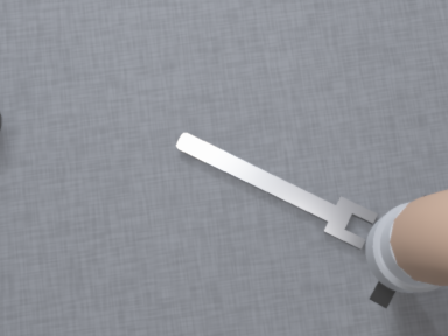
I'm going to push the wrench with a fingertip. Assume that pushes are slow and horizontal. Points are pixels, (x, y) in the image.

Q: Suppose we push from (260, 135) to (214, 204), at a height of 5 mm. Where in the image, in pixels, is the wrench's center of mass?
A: (282, 190)

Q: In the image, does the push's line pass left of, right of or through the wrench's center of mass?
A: Left of it

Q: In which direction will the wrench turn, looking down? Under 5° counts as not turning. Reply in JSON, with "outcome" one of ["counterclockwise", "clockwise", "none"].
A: {"outcome": "counterclockwise"}
